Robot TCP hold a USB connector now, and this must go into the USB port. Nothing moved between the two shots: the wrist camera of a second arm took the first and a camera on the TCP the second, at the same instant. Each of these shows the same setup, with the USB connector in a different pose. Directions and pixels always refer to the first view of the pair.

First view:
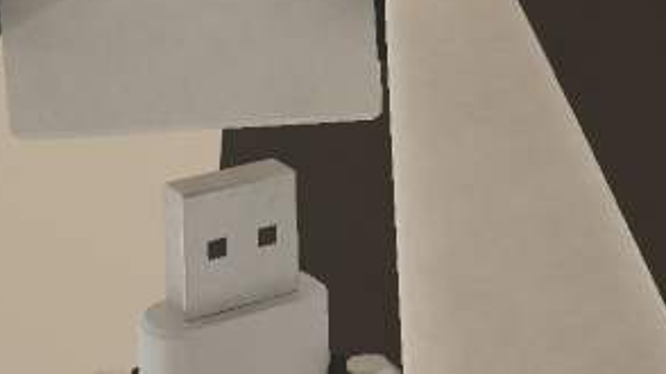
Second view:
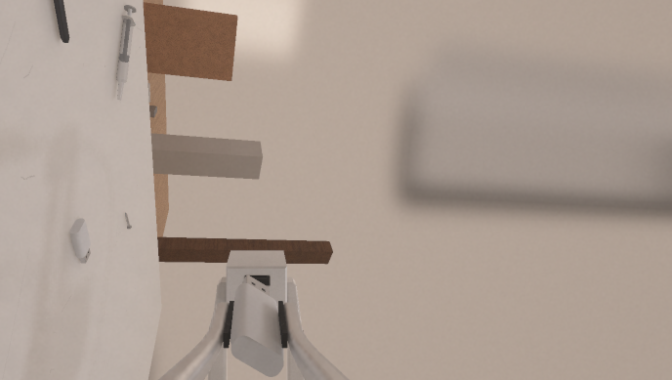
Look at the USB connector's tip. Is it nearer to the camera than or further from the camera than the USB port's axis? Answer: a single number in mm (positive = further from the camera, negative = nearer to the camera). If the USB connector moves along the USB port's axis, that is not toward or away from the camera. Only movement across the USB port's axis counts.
+3
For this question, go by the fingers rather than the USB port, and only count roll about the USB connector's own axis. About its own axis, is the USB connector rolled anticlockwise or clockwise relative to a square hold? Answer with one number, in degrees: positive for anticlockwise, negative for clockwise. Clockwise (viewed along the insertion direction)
-32
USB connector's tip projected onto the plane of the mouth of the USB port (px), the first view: (221, 63)

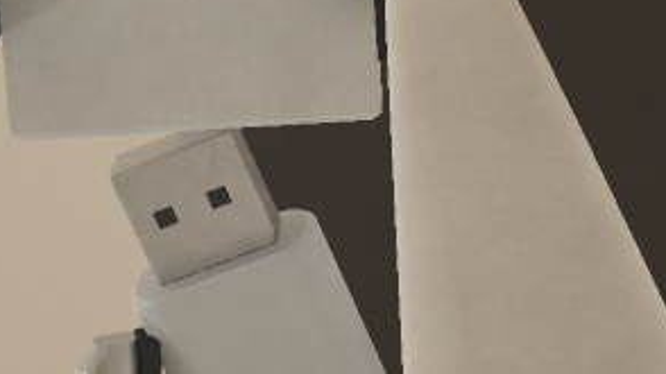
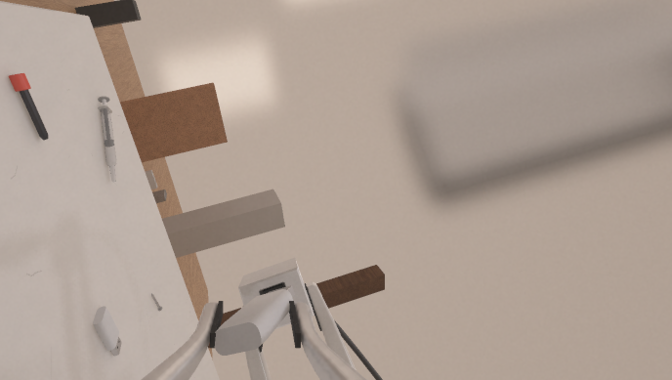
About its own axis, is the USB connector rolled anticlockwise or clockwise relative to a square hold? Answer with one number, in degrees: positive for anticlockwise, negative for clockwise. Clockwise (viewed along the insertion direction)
+20
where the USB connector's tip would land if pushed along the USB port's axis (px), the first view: (165, 76)

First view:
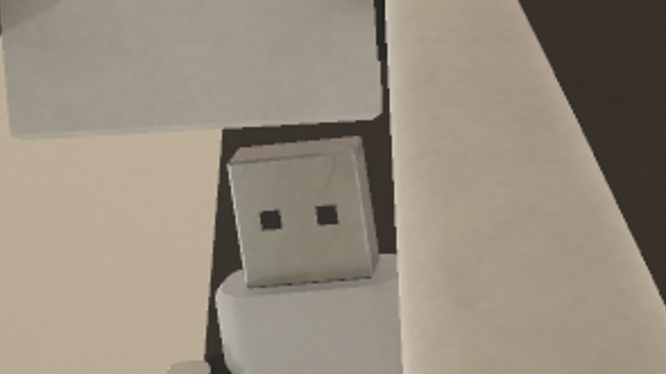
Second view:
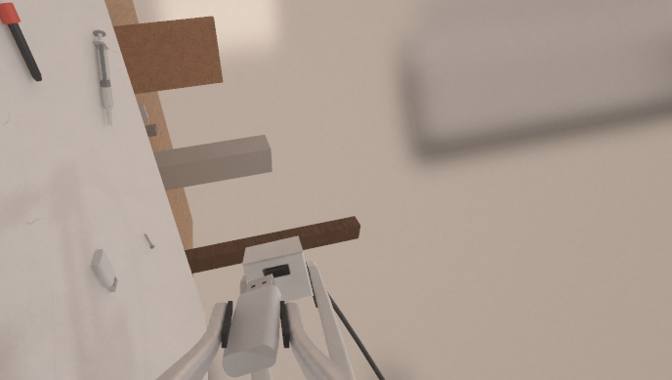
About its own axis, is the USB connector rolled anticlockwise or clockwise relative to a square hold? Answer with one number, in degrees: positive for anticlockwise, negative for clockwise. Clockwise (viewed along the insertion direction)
+22
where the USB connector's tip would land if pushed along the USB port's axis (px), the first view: (289, 68)

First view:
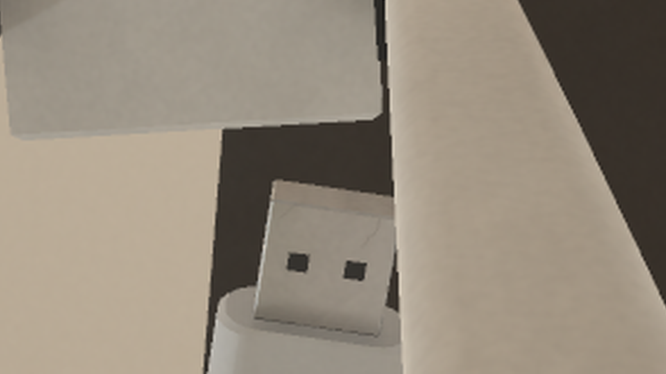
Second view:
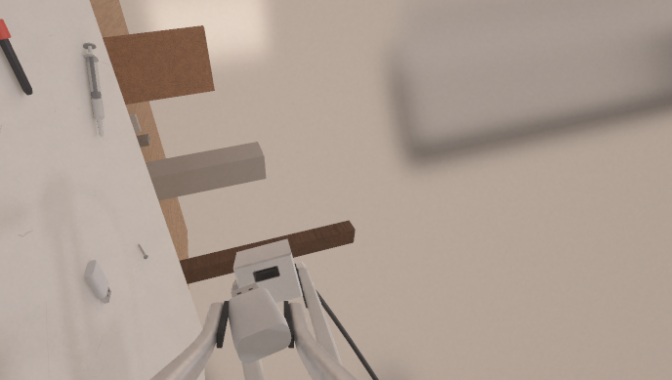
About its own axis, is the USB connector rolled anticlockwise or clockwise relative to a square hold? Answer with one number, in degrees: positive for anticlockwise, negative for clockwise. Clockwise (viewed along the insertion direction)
+15
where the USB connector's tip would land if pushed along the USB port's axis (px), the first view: (328, 66)

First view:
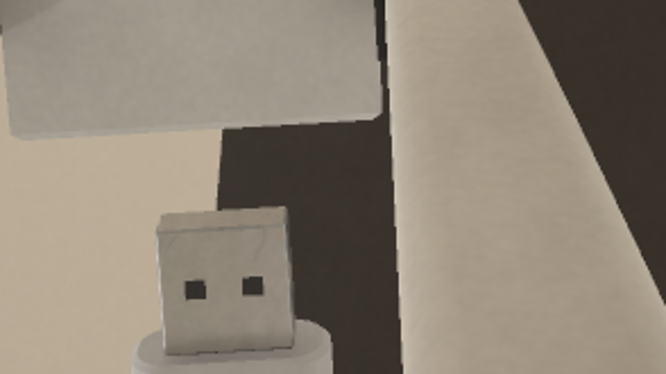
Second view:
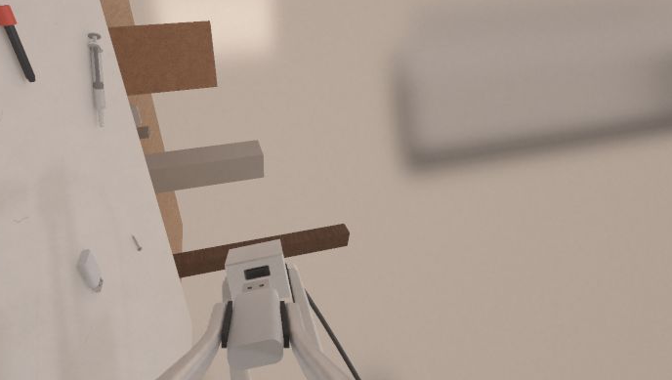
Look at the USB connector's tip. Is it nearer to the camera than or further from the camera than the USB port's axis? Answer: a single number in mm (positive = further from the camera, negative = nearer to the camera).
0
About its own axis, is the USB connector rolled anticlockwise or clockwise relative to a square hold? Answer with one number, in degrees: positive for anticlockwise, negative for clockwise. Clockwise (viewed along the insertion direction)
+12
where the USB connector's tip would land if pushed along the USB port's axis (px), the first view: (211, 73)

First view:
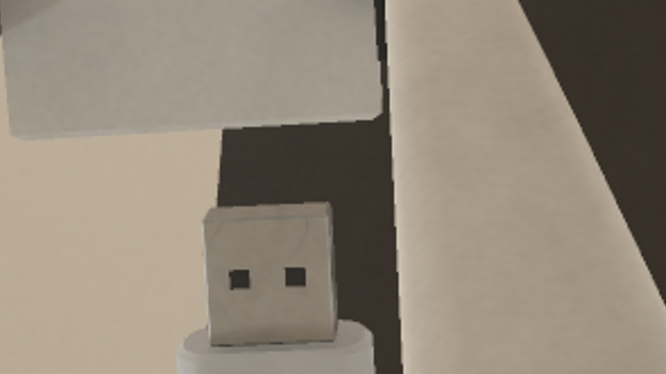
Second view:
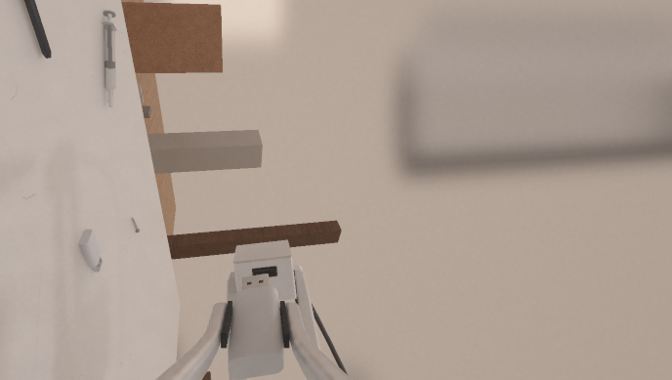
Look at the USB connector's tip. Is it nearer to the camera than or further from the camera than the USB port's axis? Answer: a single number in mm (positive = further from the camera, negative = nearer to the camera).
+4
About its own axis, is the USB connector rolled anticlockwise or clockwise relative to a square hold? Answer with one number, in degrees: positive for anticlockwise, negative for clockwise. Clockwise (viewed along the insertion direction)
+9
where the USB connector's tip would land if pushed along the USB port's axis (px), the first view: (256, 57)
